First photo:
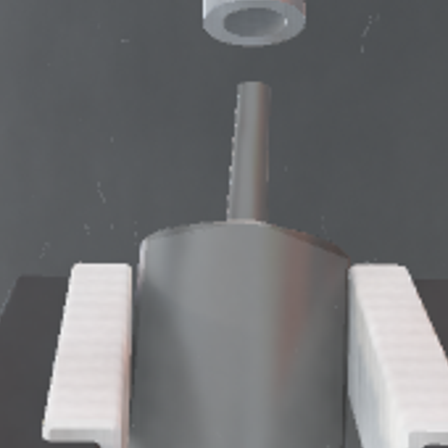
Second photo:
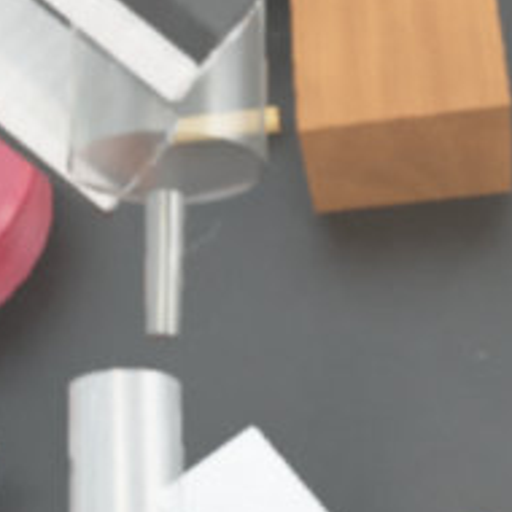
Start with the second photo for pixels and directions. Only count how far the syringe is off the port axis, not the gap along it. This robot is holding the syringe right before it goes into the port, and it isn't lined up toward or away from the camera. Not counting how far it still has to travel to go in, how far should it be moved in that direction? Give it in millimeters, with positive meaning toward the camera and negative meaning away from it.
+1.2 mm

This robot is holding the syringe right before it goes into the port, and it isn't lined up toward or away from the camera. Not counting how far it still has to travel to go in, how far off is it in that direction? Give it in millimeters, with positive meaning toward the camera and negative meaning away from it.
-1.2 mm

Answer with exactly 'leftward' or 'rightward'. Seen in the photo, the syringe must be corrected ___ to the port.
leftward

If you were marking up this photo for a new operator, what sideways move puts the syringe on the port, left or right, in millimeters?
Left, 3.9 mm

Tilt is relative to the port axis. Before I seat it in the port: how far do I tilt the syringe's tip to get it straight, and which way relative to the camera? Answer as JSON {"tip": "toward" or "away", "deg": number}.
{"tip": "toward", "deg": 4}

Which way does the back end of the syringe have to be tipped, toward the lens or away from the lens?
Away from the lens

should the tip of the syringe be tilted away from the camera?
no

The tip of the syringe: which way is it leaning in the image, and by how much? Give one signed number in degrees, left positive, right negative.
3°
